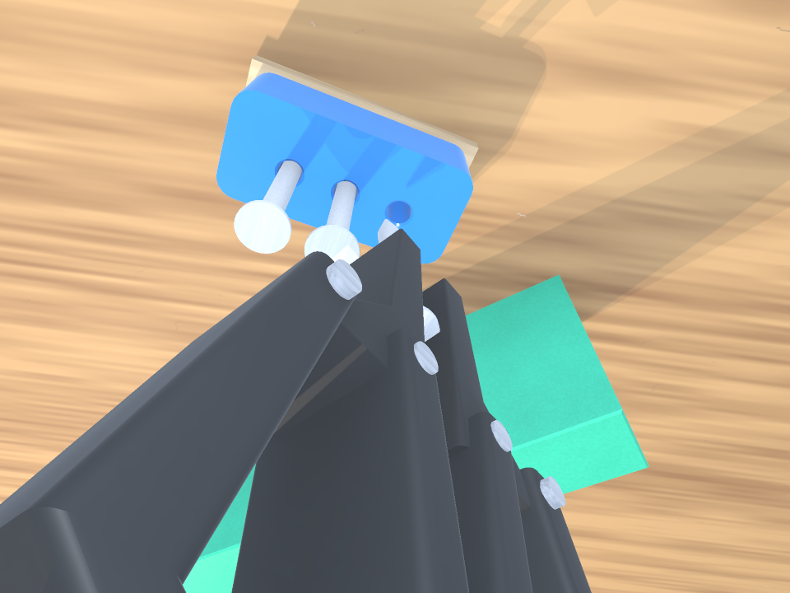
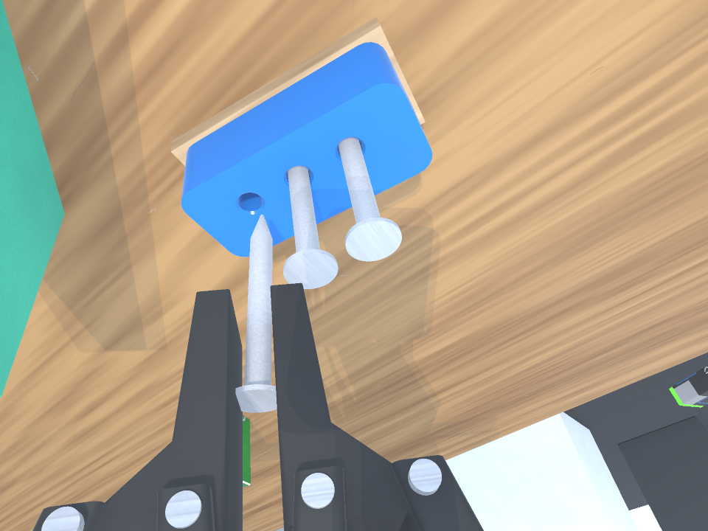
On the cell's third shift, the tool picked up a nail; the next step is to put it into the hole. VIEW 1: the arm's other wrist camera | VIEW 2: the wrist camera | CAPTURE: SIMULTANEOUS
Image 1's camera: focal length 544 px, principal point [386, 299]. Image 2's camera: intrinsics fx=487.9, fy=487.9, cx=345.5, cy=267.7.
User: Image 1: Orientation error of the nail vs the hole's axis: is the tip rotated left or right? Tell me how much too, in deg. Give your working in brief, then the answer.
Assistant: Tip at [386, 220]
10 mm back along its center line: [389, 238]
If it were straight, that would be at [385, 238]
The difference has a component of 4.4 px right
At about 4.3 px/mm, that's 4.4 / 4.3 = 1.0 mm
Its back end leans asin(1.0 / 10) = 6° that way, so its tip points left
Answer: Left, 6°
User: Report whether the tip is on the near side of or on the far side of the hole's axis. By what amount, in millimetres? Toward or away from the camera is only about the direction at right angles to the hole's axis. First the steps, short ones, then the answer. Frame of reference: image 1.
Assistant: Image 1: tip at [386, 220], hole at [399, 213]
Image 2: tip at [262, 215], hole at [250, 203]
Let g be the gap along the axis, d the offset away from image 1's camera, and s the offset to the right in image 1
s ≈ -3.3 mm
In image 1 it looks 1.7 mm out along the axis: 0.41 g + 0.91 d + 0.03 s = 1.7
In image 2 it looks 3.0 mm out along the axis: 0.65 g - 0.44 d + 0.62 s = 3.0
Solving: g = 7.0 mm, d = -1.2 mm
Answer: Near side, 1.2 mm
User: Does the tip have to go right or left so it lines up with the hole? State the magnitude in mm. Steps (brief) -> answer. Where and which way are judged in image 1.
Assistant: Tip at [386, 220], hole at [399, 213]
Gap along the axis ≈ 6.9 mm
Pushed straight in, it lands at [386, 208]
Its miss has a component of 12.6 px left
Scale that way ≈ 3.86 px/mm
Offset = 12.6 / 3.86 = 3.3 mm
Answer: Right, 3.3 mm
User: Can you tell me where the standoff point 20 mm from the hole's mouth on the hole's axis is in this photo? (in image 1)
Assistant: [398, 249]
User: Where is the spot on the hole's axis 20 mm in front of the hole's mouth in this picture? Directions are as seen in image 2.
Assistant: [251, 260]
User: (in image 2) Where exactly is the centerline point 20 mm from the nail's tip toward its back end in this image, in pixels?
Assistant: [260, 281]
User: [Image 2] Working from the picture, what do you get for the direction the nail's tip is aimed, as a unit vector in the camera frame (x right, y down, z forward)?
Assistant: [-0.08, -0.80, 0.59]
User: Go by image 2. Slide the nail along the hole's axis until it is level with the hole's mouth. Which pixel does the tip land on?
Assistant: [261, 197]
